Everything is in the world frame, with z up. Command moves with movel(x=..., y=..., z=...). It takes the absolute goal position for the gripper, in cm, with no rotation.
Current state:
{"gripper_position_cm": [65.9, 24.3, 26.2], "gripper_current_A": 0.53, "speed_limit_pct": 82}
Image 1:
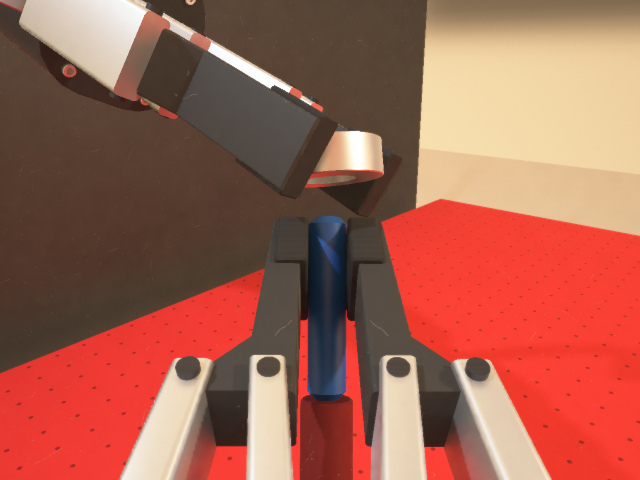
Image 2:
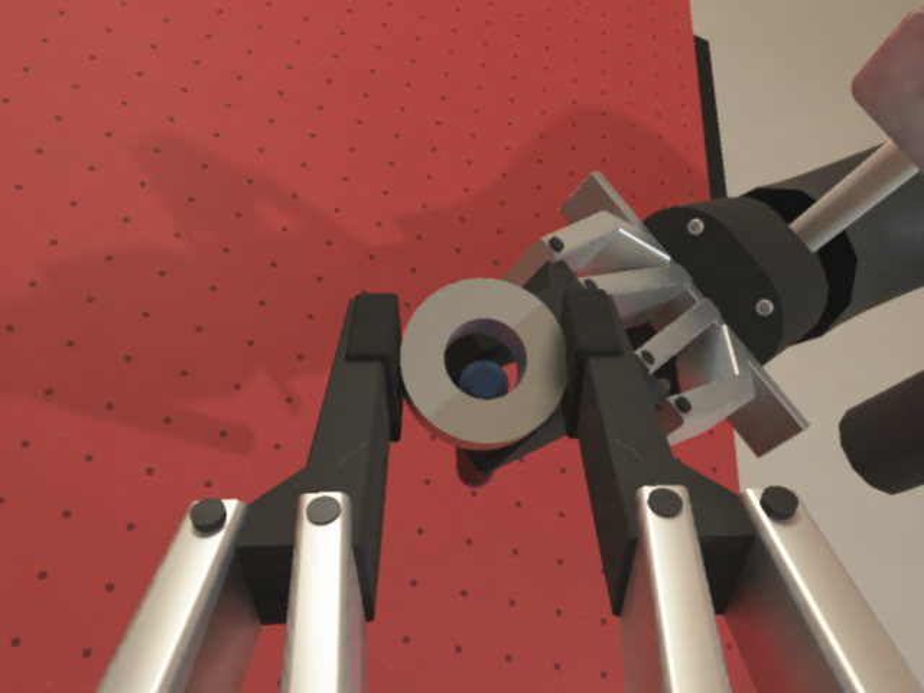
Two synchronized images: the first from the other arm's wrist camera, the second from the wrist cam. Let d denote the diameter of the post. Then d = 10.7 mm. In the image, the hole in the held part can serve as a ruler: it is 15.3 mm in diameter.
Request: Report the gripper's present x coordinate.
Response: 65.9 cm

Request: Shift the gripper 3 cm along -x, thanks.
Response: movel(x=62.9, y=24.3, z=26.2)
